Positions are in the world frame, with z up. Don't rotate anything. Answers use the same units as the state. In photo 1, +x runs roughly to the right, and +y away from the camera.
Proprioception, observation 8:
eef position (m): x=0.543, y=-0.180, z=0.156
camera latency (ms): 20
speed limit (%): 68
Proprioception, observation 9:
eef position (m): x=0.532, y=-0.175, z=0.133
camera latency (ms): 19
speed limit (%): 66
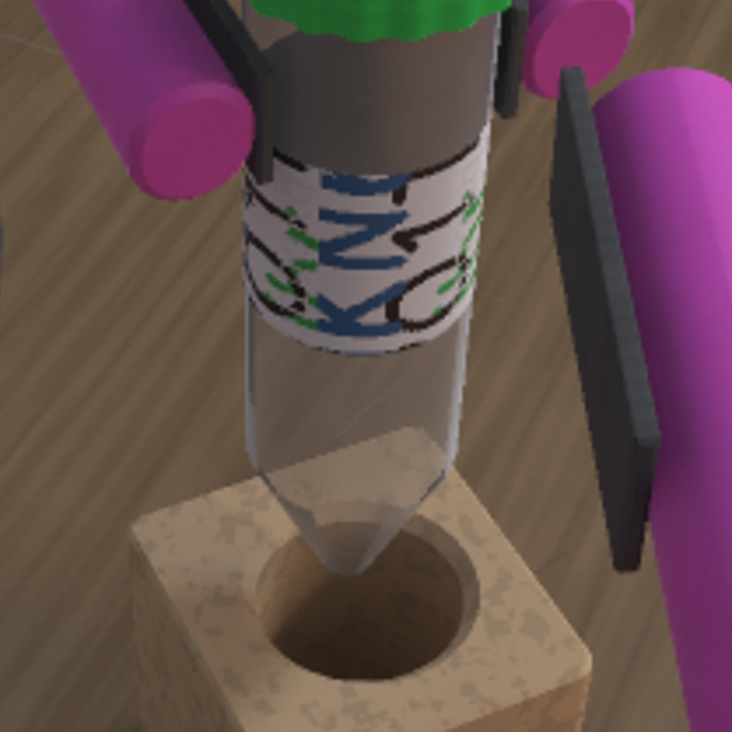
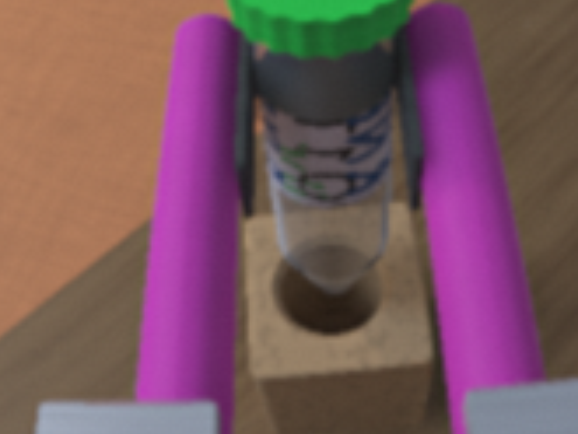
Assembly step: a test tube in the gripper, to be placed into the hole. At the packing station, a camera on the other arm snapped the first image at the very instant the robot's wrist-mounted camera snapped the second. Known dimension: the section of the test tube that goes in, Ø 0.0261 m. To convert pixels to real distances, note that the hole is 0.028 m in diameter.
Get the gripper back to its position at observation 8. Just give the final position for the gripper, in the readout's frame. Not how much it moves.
x=0.543, y=-0.180, z=0.156
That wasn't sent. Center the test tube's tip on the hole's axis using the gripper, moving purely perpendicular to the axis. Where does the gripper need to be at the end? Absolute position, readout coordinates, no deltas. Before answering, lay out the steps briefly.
Now at x=0.532, y=-0.175, z=0.133
Move by x=0.002, y=-0.002, z=0.000
x: 0.532 + 0.002 = 0.534
y: -0.175 - 0.002 = -0.177
z: 0.133 + 0.000 = 0.133
=> x=0.534, y=-0.177, z=0.133
